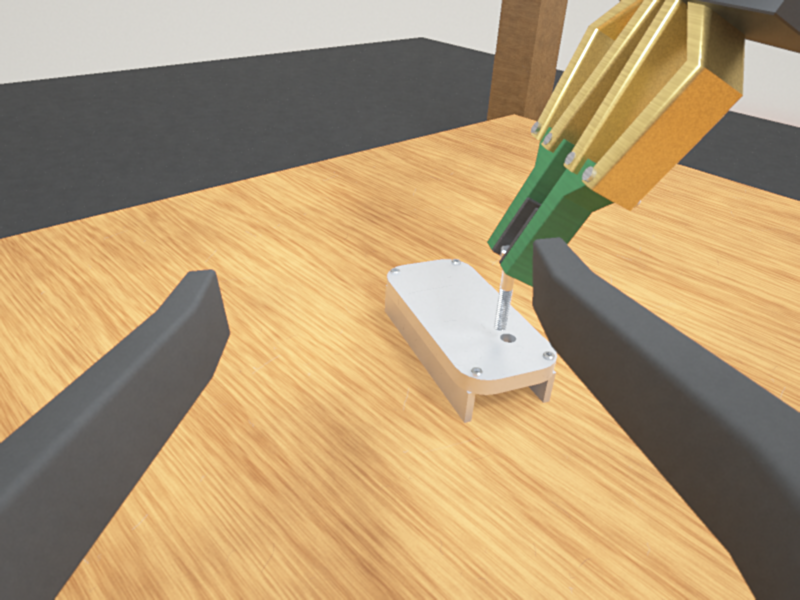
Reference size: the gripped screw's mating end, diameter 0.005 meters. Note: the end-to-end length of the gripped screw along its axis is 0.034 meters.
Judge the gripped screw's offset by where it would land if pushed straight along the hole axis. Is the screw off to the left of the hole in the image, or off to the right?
It's off to the left.

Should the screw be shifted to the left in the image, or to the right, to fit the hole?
It should be shifted to the right.

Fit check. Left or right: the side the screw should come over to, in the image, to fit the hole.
Right
